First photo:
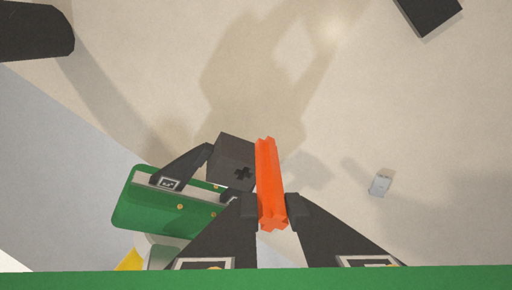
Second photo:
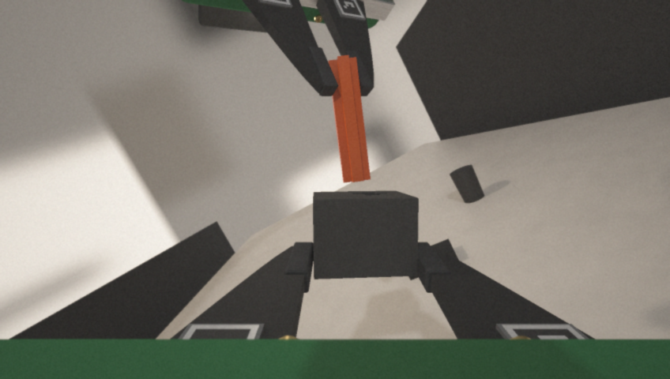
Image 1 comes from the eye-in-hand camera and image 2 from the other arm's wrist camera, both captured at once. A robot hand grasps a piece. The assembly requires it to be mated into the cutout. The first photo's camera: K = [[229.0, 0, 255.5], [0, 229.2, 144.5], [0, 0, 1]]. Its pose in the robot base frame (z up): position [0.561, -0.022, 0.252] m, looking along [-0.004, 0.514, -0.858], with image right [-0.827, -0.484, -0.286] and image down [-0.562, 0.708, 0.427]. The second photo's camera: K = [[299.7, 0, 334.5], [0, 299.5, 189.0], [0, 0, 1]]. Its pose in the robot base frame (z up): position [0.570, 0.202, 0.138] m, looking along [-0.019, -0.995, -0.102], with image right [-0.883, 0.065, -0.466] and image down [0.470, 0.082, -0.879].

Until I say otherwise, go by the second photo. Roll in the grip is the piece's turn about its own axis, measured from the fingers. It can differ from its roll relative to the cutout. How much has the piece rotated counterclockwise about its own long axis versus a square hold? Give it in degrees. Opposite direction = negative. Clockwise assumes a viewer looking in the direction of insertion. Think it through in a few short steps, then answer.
Across its tip, its midline runs from (343, 182) to (369, 179)
Square in the fingers, that would run from (345, 182) to (367, 179)
So it's rolled about 29° clockwise
Answer: -29

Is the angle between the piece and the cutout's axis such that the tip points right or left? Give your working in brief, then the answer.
Tip at (356, 180)
50 mm back along its center line: (344, 80)
If it were straight, that would be at (356, 79)
The difference has a component of 12.0 px left
At about 2.04 px/mm, that's 12.0 / 2.04 = 5.9 mm
Its rear end leans asin(5.9 / 50) = 7° that way, so its tip points right
Answer: Right

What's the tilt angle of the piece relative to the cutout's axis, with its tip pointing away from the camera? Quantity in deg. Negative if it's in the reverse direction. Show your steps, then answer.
If it were straight, the piece would be seen about 87° from end-on
It's seen about 86° from end-on
Its rear end leans 87 - 86 = 1° toward the camera, so its tip points away from the camera
Answer: 1

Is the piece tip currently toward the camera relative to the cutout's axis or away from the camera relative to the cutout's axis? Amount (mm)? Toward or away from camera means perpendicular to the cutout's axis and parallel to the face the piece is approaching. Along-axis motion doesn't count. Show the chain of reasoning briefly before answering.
The second photo: tip at (356, 180), cutout at (370, 193)
The first photo: tip at (265, 144), cutout at (243, 174)
Let g be the gap along the axis, d the offset away from the second photo's camera, and s the offset to the right in the second photo
s ≈ -6.3 mm
In the second photo it looks 6.2 mm out along the axis: 1.0 g + 0.1 d = 6.2
In the first photo it looks 16.5 mm across the axis (right is positive): 0.65 d + 0.76 s = 16.5
Solving: g = 2.9 mm, d = 32.8 mm
Answer: Away, 32.8 mm
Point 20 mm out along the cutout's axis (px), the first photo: (246, 195)
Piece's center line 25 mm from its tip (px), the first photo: (268, 170)
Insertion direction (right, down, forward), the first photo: [-0.13, -0.64, 0.76]
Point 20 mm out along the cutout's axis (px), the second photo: (370, 142)
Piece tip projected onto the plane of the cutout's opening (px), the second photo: (356, 187)
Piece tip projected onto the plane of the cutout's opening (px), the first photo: (265, 141)

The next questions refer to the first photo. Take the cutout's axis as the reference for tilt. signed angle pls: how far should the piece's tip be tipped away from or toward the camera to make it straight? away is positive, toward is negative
-4°

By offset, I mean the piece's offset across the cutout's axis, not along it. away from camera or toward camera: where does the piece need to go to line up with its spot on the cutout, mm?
away from camera, 27.5 mm

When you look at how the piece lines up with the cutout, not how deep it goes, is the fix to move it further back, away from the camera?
Yes

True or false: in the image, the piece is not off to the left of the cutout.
True

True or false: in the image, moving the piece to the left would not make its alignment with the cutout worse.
True
